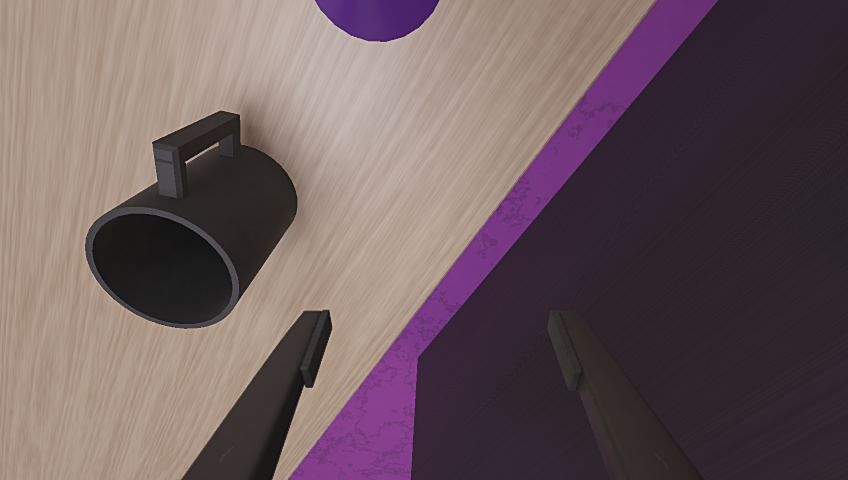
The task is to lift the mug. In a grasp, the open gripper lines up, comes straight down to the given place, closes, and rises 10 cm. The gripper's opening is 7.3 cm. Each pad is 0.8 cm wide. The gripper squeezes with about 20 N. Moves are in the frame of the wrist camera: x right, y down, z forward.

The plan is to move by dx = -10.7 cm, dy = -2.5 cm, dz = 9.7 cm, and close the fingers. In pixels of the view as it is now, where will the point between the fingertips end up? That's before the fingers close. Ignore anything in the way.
[250, 243]

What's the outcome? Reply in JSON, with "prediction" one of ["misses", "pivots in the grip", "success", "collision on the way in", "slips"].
{"prediction": "success"}

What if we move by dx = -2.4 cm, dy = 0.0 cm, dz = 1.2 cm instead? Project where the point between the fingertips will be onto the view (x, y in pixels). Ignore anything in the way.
[371, 311]

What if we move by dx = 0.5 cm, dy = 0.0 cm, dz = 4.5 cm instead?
[446, 298]
